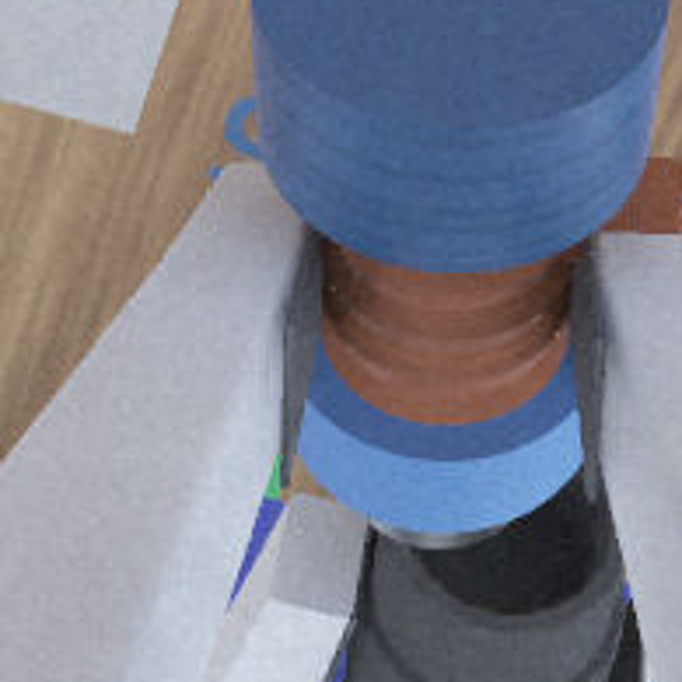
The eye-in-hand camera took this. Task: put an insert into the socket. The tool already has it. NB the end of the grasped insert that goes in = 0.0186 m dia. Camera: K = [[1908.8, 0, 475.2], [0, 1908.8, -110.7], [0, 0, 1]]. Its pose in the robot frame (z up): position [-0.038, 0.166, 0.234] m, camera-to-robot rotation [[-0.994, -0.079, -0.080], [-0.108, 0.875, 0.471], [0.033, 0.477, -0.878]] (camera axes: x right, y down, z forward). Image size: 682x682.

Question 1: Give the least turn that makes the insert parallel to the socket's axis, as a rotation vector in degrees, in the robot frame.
[1, -1, -4]
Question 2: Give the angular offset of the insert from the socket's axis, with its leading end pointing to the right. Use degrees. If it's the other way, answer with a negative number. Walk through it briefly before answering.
Leading end at (438, 463)
50 mm back along its center line: (455, 88)
If it were straight, that would be at (503, 85)
The difference has a component of 46.1 px to the left
At about 13.01 px/mm, that's 46.1 / 13.01 = 3.5 mm
Its back end leans asin(3.5 / 50) = 4° that way, so its leading end points to the right
Answer: 4
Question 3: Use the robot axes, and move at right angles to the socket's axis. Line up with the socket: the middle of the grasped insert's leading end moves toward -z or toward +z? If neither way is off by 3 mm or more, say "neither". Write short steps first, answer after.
Move to the right ≈ 7.4 mm, along [-0.98, 0.03, 0.17]
Move away from the viewer ≈ 2.3 mm, along [-0.18, -0.18, -0.97]
z: 7.4 × 0.17 + 2.3 × -0.97 = -1.0 mm
Answer: neither
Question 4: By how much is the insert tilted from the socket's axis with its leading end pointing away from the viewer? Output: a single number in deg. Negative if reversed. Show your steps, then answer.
If it were straight, the insert would be seen about 34° from end-on
It's seen about 33° from end-on
Its back end leans 34 - 33 = 1° toward the viewer, so its leading end points away from the viewer
Answer: 1
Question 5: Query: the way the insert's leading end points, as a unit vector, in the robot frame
[-0.07, 0.98, -0.20]
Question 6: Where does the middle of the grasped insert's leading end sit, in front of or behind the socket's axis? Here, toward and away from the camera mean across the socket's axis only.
in front
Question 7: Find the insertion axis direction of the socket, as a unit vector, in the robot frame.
[0.00, 0.98, -0.19]
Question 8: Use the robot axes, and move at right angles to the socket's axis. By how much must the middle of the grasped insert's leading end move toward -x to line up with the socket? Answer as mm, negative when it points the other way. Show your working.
Move to the right ≈ 7.4 mm, along [-0.98, 0.03, 0.17]
Move away from the viewer ≈ 2.3 mm, along [-0.18, -0.18, -0.97]
x: 7.4 × -0.98 + 2.3 × -0.18 = -7.7 mm
Answer: 7.7
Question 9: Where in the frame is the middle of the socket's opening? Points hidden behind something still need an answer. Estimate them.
(507, 518)
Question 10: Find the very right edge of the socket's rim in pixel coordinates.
(602, 539)
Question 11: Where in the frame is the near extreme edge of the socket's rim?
(491, 606)
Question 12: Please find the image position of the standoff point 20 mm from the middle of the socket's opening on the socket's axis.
(534, 394)
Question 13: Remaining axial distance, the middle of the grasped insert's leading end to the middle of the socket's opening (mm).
10.0 mm
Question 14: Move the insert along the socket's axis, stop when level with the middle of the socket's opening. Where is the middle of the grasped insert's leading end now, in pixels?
(428, 523)
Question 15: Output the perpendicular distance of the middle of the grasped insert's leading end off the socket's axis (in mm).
7.8 mm
